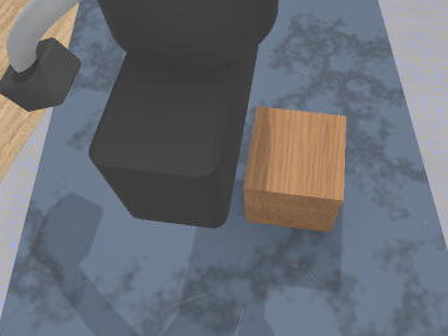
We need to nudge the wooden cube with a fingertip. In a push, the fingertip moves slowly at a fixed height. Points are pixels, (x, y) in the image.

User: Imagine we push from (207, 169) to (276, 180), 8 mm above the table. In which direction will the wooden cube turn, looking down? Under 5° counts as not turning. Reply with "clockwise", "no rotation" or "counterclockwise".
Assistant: no rotation

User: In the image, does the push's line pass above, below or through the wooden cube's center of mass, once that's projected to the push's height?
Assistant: Through it

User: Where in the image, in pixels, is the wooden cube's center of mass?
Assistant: (294, 170)

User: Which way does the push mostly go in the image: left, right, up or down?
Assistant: right
